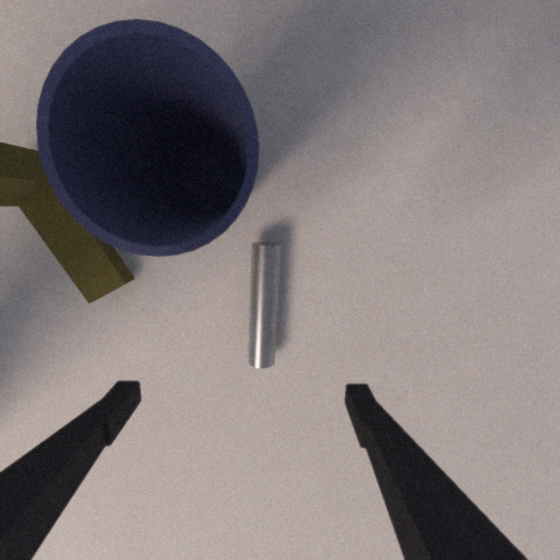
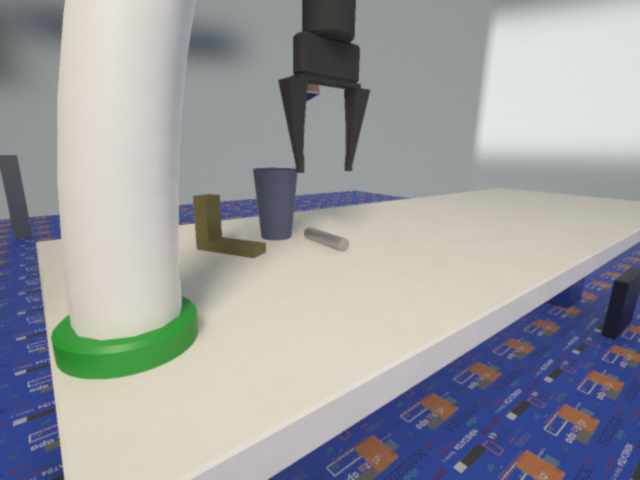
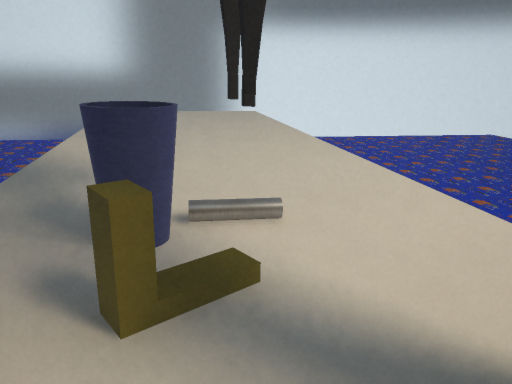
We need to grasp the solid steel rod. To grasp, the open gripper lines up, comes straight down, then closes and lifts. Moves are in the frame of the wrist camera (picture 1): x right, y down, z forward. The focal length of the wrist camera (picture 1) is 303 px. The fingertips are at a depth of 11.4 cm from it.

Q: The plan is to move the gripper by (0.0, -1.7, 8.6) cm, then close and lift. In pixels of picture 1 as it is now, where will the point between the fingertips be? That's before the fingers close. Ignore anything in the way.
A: (259, 317)

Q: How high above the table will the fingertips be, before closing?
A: 1.8 cm

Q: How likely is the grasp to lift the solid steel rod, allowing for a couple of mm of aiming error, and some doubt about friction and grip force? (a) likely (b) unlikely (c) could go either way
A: b
